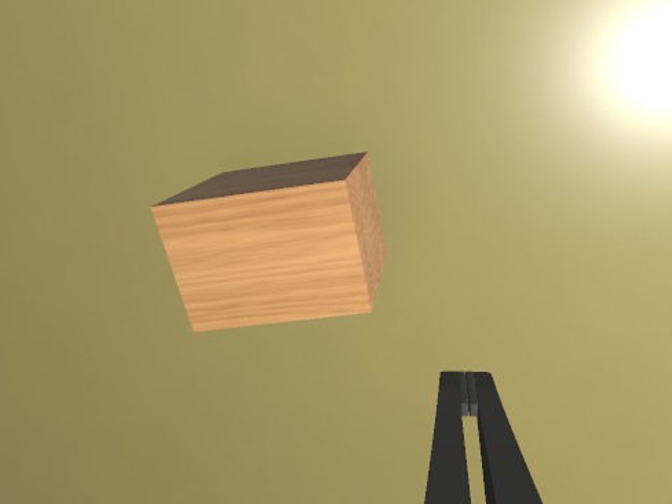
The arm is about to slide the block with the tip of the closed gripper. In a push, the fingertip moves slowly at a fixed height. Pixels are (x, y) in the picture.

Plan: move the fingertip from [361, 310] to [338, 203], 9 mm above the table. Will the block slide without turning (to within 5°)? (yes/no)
no
